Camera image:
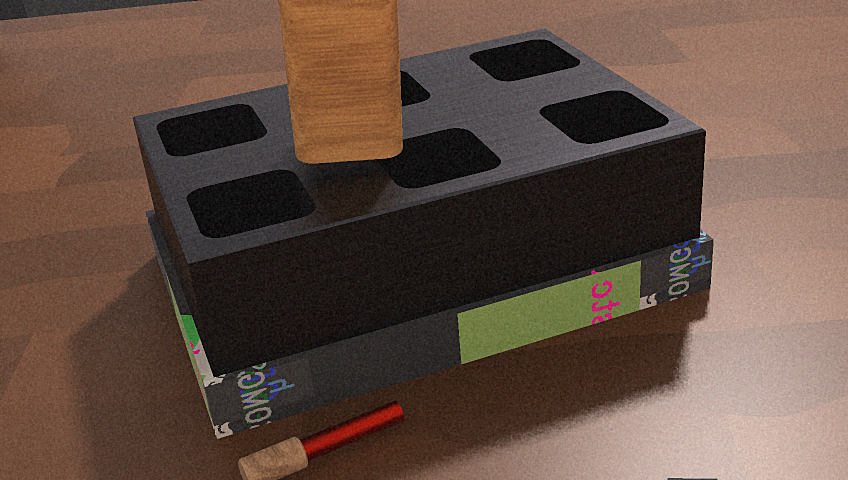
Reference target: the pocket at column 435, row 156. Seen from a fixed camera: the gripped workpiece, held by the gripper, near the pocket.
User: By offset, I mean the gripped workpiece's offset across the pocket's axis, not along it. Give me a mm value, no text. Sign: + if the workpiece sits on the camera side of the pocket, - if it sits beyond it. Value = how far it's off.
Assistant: -12

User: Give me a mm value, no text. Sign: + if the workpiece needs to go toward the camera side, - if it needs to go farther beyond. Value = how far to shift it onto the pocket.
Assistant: 12

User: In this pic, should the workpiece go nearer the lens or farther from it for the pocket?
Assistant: Nearer

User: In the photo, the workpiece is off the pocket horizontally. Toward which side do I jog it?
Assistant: The right side

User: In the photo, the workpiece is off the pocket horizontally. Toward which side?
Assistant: The left side

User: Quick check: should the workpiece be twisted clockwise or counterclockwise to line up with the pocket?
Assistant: counterclockwise

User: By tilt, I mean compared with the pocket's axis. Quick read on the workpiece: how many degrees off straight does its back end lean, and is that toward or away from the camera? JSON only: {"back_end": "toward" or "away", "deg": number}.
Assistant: {"back_end": "toward", "deg": 9}

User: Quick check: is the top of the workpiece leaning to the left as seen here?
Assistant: No.

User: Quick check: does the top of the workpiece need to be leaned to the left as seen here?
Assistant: Yes.

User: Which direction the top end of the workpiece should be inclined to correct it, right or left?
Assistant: It should be inclined to the left.
